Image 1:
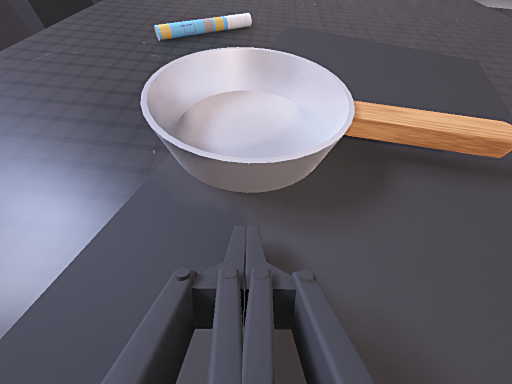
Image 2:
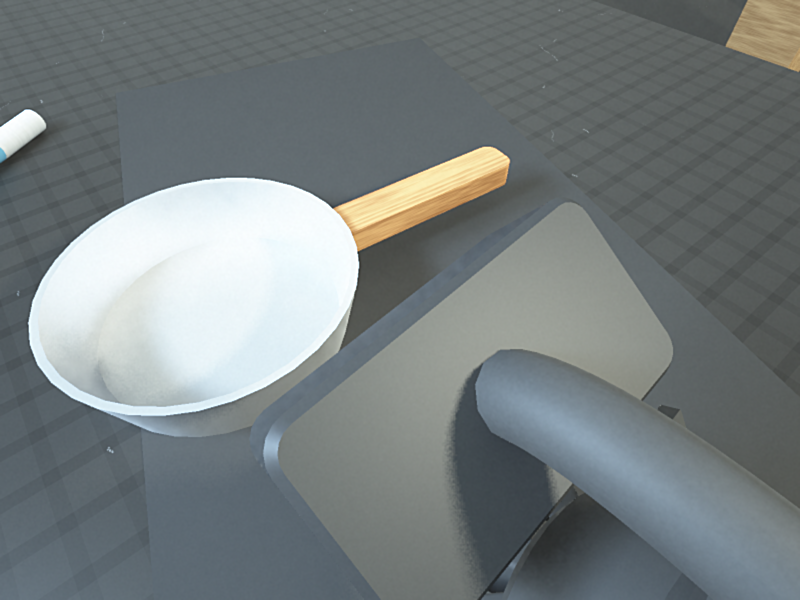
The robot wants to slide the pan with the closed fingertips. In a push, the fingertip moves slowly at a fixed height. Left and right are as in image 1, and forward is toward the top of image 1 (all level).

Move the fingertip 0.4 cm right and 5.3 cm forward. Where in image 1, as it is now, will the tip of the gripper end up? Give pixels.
[254, 166]

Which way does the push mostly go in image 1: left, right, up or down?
up

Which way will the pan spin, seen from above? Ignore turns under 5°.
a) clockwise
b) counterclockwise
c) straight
c

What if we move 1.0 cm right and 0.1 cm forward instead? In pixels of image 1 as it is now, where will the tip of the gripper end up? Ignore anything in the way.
[265, 239]
